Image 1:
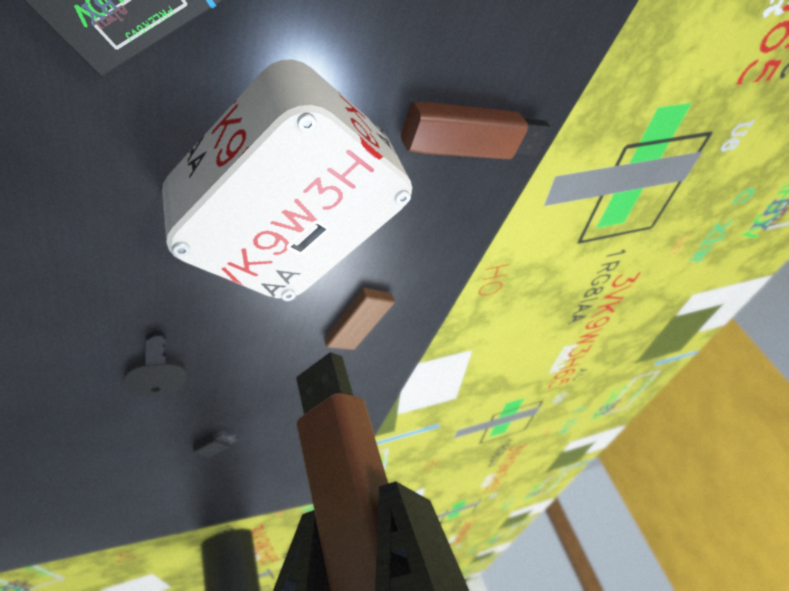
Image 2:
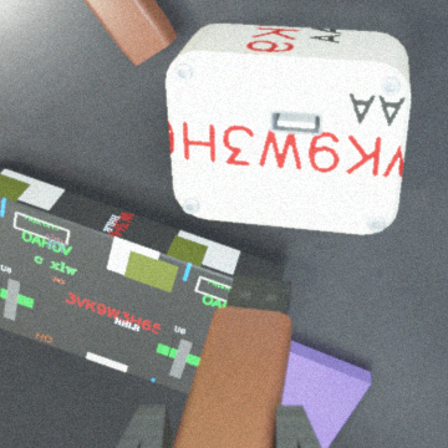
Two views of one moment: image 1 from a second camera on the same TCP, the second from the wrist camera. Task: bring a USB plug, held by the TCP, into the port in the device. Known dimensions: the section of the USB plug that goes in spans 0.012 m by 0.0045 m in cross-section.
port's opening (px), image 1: x=308, y=238
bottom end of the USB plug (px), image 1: x=318, y=366
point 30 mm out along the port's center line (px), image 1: x=331, y=311
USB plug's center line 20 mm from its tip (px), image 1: x=338, y=442
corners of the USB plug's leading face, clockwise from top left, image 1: x=295, y=376, x=329, y=351, x=342, y=355, x=308, y=380
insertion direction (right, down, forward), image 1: [-0.31, -0.76, 0.57]
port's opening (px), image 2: x=295, y=122
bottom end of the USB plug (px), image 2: x=262, y=286
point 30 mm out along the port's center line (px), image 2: x=279, y=181
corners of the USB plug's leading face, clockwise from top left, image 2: x=234, y=274, x=292, y=280, x=291, y=297, x=234, y=291
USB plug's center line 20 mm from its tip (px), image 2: x=245, y=359
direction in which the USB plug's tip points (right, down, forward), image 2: [0.16, -0.48, 0.86]
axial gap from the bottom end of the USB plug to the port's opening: 52 mm
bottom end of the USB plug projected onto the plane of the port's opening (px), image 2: x=294, y=162
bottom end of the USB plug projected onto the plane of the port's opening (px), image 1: x=279, y=221
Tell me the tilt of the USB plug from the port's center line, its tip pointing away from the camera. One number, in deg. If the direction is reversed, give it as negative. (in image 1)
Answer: 0
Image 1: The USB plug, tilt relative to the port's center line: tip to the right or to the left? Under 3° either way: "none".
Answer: none
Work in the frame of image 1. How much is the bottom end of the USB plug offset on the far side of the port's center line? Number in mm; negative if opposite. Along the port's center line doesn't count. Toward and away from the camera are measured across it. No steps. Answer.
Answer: -10
